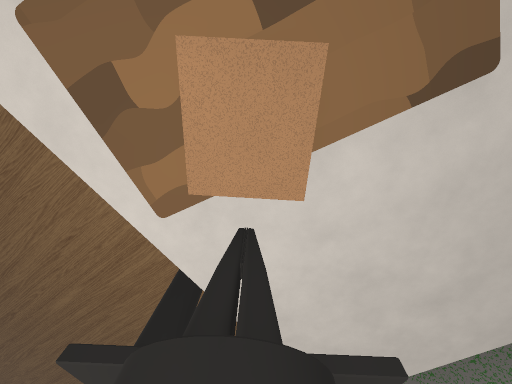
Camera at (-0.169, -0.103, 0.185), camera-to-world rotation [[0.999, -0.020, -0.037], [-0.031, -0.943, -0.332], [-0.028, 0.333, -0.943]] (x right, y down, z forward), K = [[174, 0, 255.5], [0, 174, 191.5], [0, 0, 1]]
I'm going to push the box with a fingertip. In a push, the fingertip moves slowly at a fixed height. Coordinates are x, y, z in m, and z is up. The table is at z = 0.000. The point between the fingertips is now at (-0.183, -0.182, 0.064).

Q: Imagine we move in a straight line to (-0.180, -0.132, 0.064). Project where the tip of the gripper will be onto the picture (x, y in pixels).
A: (247, 173)

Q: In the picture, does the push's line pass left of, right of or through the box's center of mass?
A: Through it

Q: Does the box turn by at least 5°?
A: No
